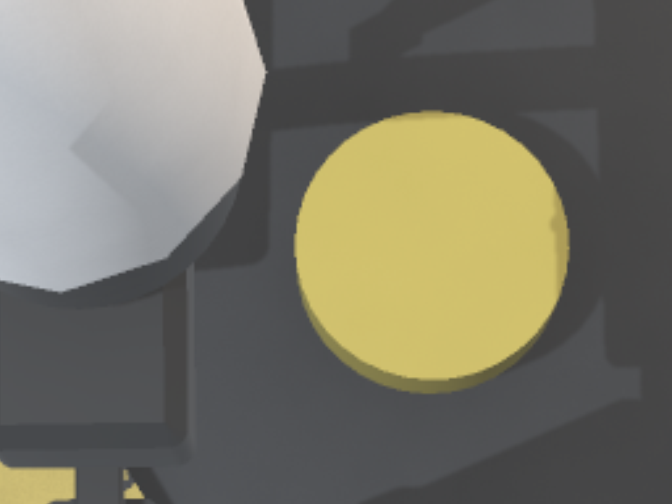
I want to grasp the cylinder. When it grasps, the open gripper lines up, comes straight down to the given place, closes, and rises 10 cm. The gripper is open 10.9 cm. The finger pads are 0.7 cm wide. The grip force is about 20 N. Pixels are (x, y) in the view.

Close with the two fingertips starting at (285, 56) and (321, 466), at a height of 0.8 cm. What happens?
It slips out as the fingers close.
